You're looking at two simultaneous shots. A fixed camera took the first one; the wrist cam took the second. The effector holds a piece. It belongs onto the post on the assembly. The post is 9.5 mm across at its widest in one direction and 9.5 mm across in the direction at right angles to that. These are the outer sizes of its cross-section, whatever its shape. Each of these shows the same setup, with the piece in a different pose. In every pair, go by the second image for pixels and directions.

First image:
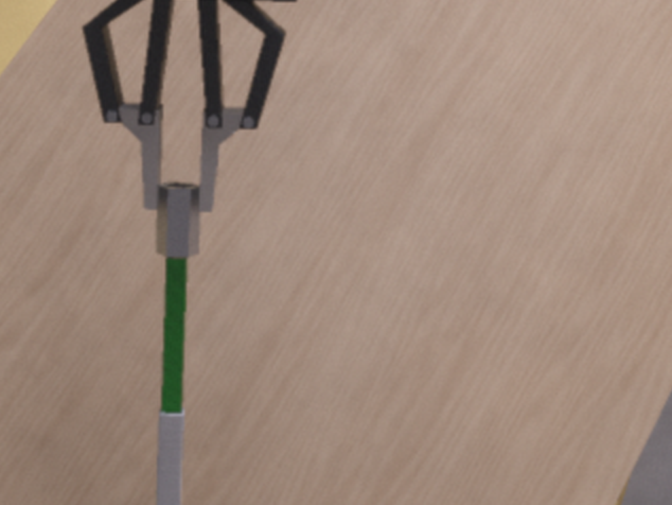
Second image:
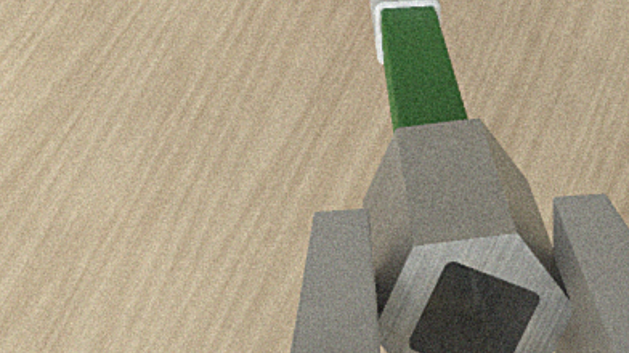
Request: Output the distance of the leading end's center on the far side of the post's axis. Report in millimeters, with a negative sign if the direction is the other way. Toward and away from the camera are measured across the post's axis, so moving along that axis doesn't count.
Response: -4.0
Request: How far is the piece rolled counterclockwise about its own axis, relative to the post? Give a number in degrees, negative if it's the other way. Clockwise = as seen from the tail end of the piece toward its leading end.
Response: -26
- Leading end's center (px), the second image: [445, 189]
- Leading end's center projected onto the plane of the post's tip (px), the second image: [443, 180]
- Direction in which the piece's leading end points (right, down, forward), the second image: [-0.06, -0.22, 0.97]
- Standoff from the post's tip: 2.5 mm

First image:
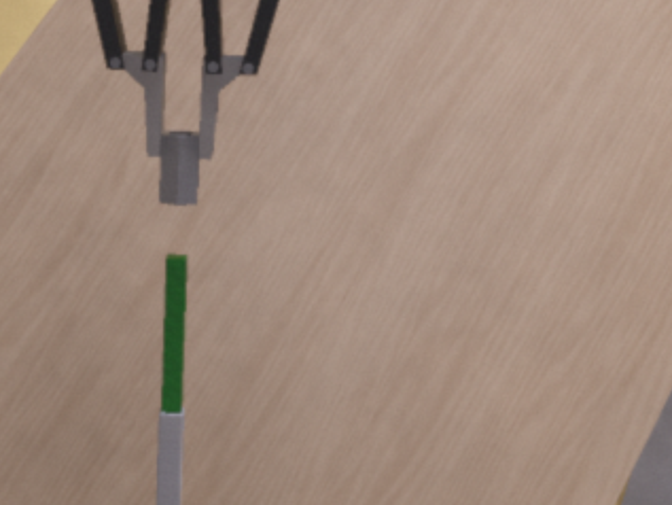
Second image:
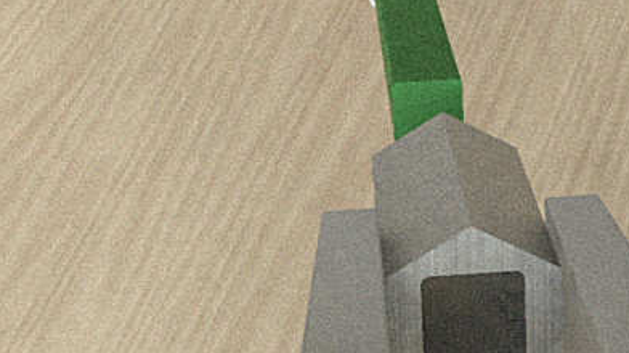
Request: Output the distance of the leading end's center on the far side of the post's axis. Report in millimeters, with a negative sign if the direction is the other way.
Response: 0.0
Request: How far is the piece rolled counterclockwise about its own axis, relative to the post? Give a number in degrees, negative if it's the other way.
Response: 0
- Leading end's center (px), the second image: [445, 189]
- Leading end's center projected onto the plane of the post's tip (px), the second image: [428, 114]
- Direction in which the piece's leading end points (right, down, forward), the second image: [-0.06, -0.22, 0.97]
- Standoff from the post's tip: 25.0 mm

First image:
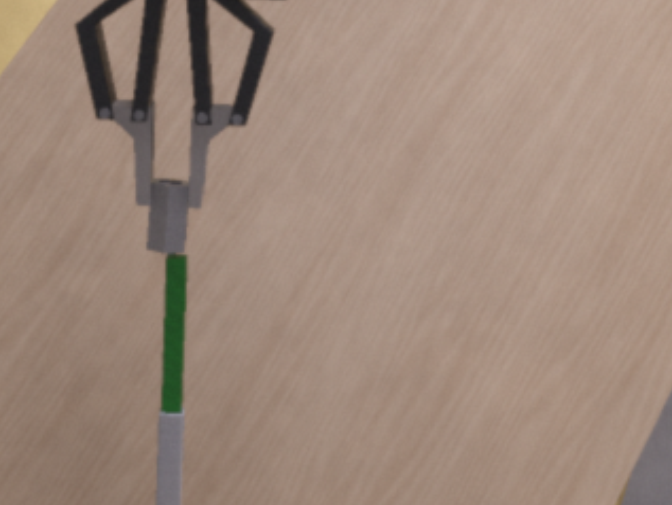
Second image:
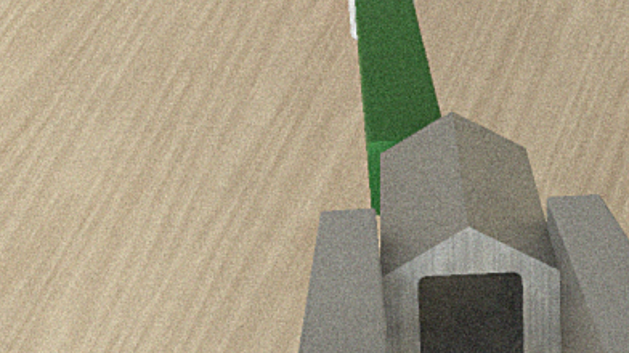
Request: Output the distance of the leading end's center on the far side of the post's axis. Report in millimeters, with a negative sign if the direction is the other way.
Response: 1.2
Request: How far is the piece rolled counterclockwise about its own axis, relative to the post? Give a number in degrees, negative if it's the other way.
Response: 0
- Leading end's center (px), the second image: [454, 188]
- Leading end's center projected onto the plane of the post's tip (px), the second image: [451, 178]
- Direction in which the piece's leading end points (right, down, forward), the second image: [-0.02, -0.22, 0.97]
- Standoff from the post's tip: 3.1 mm

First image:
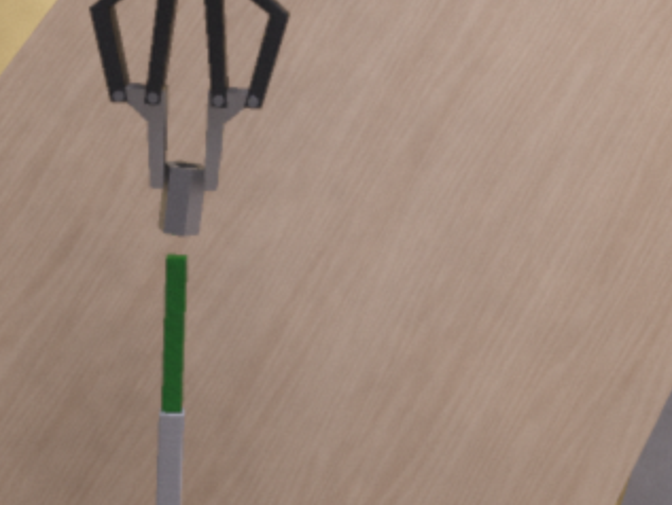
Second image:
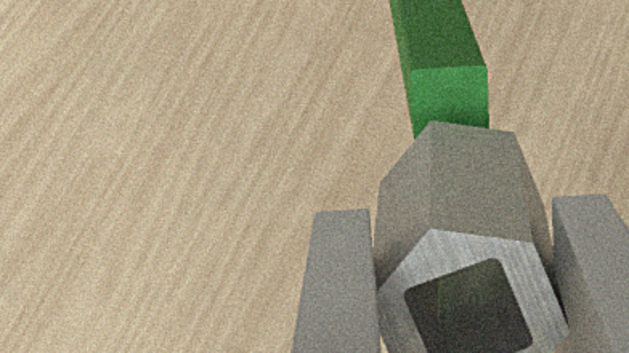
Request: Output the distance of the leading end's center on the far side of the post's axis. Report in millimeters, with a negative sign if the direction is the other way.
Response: 7.4
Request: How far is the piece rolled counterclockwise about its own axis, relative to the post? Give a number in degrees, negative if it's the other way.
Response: 20
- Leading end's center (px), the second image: [461, 193]
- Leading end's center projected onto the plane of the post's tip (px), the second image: [453, 160]
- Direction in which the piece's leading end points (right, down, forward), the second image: [0.02, -0.20, 0.98]
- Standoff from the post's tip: 9.9 mm
